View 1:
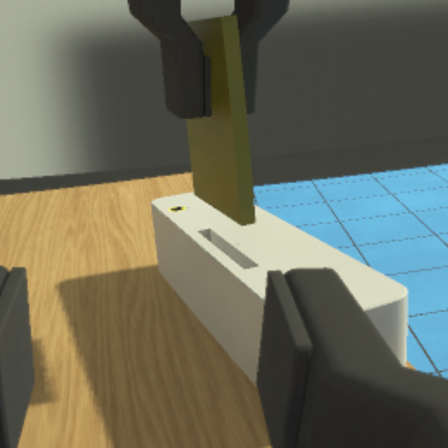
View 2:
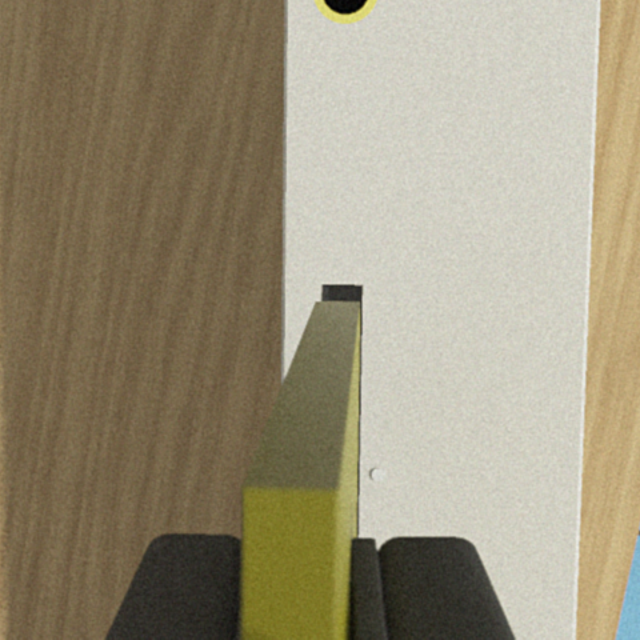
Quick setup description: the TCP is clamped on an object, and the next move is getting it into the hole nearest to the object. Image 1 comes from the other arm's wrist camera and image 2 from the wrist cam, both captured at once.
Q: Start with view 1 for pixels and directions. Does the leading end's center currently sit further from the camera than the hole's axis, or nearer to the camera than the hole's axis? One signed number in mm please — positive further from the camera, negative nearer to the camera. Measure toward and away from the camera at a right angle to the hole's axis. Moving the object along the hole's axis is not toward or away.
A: 0
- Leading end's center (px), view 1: (222, 208)
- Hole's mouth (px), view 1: (225, 247)
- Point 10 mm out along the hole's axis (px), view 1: (223, 224)
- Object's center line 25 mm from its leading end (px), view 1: (216, 148)
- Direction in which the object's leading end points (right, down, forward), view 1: [0.11, 0.99, 0.10]
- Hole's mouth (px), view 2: (338, 473)
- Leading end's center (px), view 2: (334, 510)
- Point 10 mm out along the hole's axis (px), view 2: (336, 494)
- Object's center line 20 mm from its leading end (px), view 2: (328, 568)
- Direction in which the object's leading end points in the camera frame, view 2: [0.05, -0.10, 0.99]
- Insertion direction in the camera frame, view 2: [0.05, -0.10, 0.99]
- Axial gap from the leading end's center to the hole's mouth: 17 mm
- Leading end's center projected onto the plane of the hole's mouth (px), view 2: (339, 471)
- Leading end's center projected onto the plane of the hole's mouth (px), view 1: (225, 246)
